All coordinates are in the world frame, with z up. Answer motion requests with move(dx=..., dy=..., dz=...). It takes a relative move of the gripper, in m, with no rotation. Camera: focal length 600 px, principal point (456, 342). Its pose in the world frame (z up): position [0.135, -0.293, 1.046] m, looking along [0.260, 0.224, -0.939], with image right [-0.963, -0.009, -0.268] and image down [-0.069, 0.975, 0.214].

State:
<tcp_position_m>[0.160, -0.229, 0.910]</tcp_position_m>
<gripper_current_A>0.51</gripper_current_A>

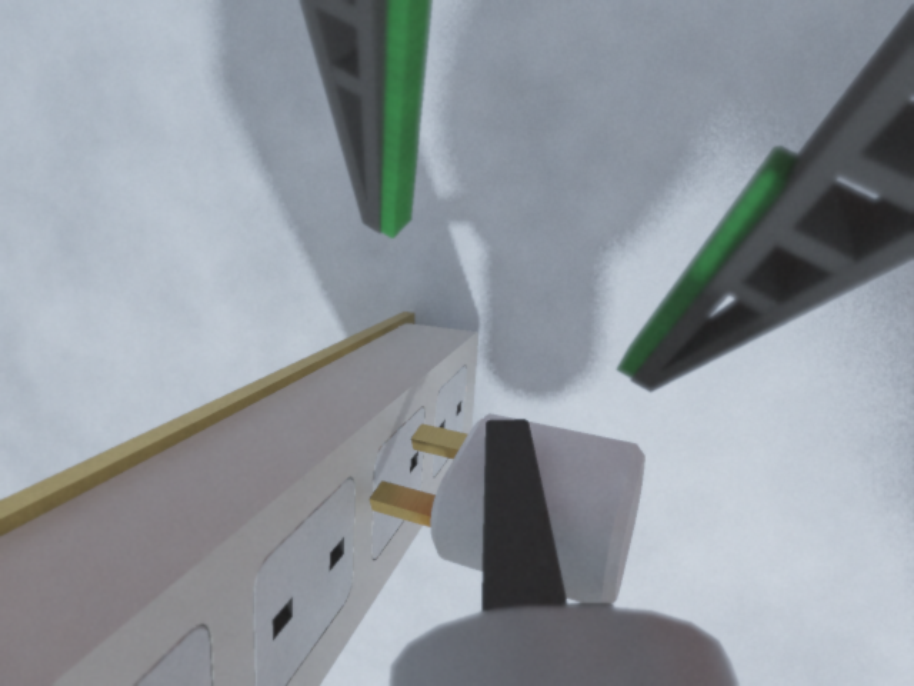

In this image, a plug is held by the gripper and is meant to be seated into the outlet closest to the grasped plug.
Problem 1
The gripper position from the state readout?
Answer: [0.160, -0.229, 0.910]
